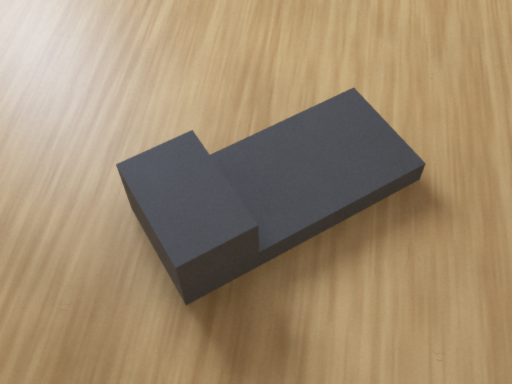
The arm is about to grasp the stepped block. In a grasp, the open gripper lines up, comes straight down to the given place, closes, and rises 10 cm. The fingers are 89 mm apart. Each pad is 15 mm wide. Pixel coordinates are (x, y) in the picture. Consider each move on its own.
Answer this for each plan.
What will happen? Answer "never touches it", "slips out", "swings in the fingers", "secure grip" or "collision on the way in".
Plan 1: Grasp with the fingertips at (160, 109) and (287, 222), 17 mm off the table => slips out
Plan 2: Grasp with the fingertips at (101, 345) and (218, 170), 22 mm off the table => collision on the way in
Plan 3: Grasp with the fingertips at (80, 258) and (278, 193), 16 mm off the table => secure grip
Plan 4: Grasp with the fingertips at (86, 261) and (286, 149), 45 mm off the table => never touches it
